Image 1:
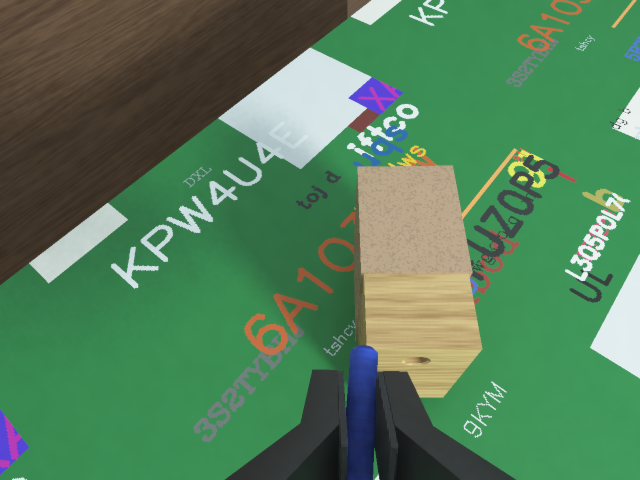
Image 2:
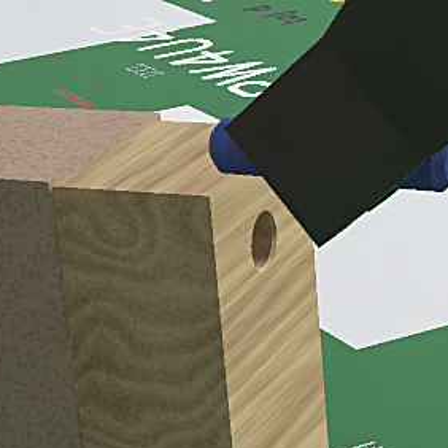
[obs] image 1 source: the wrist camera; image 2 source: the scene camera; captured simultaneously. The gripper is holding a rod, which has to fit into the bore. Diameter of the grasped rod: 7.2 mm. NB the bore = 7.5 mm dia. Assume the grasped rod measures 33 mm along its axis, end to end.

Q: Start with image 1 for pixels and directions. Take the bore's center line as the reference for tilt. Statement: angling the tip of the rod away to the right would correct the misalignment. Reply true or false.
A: false

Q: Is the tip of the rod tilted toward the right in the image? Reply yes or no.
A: yes

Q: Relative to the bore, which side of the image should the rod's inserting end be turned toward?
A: Left

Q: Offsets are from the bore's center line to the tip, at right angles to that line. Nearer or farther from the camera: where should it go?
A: farther

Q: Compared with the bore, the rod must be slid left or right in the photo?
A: Right

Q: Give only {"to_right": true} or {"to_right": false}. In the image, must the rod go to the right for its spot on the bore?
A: {"to_right": true}
